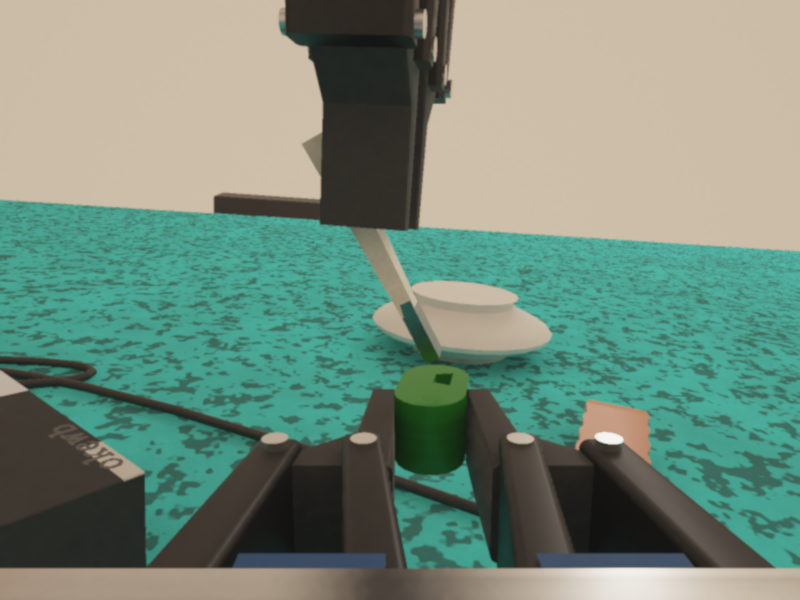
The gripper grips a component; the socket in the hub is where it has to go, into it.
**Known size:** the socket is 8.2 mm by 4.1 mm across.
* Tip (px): [433, 356]
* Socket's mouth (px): [443, 378]
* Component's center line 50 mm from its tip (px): [331, 158]
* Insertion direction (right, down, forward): [0.01, 0.97, 0.22]
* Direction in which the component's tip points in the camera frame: [0.46, 0.88, 0.13]
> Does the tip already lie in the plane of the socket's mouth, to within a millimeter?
No
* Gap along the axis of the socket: 6 mm
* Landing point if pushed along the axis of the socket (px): [433, 381]
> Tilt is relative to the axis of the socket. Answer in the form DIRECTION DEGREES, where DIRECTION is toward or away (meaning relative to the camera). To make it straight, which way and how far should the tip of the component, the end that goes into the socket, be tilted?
away 3
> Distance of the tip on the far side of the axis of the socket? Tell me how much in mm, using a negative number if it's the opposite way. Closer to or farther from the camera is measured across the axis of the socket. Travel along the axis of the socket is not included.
-2
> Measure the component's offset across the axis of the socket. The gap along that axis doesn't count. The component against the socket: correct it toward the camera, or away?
away
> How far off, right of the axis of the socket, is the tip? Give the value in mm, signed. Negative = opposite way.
-2
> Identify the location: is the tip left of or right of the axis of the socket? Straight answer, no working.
Left
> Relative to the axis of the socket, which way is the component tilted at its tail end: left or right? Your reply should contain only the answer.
Left
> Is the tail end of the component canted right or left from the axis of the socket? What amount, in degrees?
Left, 27°
